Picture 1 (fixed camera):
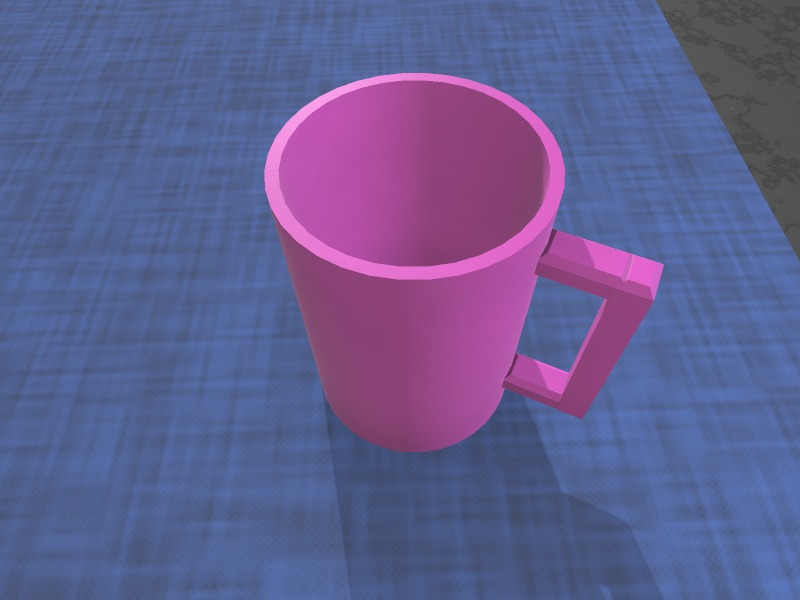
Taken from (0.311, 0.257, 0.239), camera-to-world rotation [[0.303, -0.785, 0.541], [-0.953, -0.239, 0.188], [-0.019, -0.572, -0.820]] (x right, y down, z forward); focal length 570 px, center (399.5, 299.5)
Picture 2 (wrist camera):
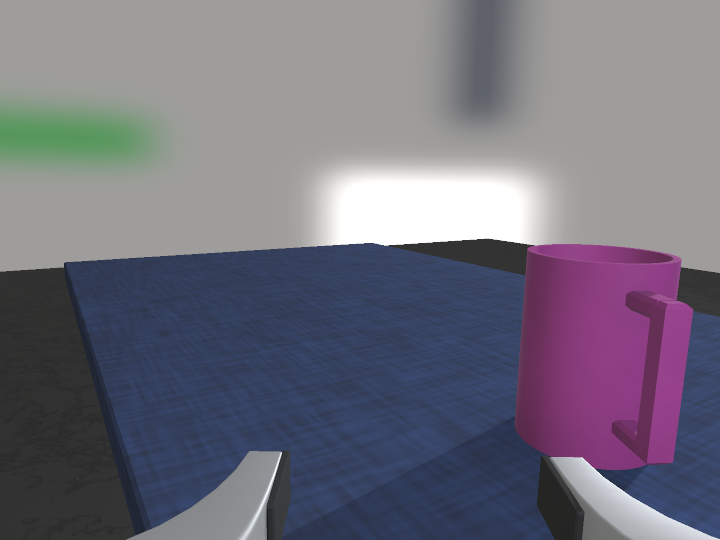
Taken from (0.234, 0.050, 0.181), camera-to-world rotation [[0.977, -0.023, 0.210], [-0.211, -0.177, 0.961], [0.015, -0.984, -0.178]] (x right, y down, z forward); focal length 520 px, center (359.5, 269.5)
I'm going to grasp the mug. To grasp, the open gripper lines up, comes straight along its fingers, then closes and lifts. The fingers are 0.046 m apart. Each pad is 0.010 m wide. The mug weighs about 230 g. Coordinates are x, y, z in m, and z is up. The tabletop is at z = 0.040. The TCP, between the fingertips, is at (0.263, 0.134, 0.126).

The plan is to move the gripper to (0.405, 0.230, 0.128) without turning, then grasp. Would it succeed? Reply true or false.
true

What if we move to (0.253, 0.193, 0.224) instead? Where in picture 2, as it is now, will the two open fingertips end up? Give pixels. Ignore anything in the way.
(229, 5) and (407, 7)

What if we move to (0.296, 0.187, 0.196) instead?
(394, 120) and (563, 122)

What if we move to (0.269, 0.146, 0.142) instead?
(314, 368) and (538, 372)

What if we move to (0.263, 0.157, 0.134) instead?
(281, 387) and (485, 391)

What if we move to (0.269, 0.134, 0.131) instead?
(324, 447) and (571, 452)
